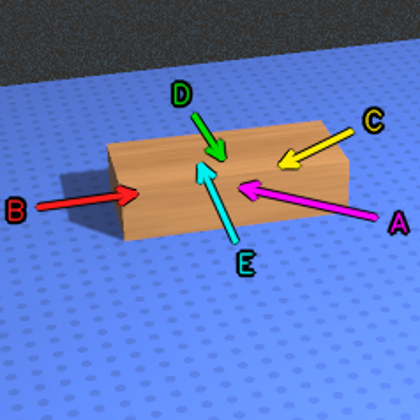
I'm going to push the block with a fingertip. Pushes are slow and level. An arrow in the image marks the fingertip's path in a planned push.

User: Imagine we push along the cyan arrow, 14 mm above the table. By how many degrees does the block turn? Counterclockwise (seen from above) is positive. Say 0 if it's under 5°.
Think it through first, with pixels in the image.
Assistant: The push goes from (235, 241) to (200, 165).
In the image, it goes mostly up.
The center of mass is at (227, 178).
The push's line passes left of the center of mass.
Pushing up, left of the center of mass, turns it clockwise.
Answer: -37
